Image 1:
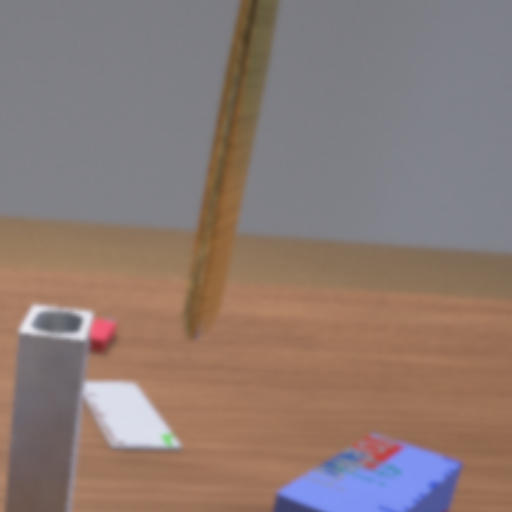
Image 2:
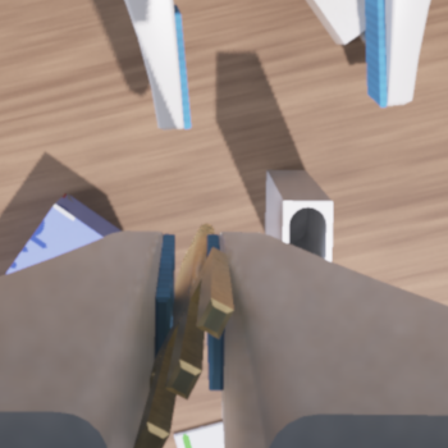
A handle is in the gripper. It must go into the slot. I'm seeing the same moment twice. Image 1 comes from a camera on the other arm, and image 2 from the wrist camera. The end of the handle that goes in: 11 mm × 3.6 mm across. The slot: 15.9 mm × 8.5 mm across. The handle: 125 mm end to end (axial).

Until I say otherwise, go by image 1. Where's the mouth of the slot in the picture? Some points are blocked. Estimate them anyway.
(57,321)
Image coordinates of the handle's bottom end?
(197,333)
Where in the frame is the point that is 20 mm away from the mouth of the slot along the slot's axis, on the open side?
(69,204)
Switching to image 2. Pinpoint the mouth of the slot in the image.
(307,242)
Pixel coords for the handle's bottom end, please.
(199,245)
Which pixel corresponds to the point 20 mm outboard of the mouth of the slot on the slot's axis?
(319,264)
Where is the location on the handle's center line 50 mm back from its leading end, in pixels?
(193,276)
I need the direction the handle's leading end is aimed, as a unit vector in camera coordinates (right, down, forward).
[0.01, 0.05, 1.00]
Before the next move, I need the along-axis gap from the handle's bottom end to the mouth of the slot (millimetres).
1 mm
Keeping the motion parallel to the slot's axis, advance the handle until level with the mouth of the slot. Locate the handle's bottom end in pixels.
(199,244)
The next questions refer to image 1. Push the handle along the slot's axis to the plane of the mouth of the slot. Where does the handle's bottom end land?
(197,336)
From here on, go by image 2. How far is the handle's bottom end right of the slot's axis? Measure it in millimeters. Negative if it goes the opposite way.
-24
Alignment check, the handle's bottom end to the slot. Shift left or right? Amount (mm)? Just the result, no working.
right, 24 mm
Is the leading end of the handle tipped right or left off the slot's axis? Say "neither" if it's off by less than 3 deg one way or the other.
neither
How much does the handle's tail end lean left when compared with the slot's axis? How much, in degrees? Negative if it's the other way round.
1
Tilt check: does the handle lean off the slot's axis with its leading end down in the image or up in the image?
down
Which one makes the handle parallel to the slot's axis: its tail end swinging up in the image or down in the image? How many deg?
down, 7 deg
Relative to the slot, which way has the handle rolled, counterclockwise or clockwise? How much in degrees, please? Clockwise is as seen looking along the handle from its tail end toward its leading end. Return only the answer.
clockwise, 27 deg
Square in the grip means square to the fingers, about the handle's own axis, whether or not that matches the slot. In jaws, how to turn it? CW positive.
-27°
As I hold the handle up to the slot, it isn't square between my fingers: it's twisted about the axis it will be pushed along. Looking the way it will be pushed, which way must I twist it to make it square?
Counterclockwise
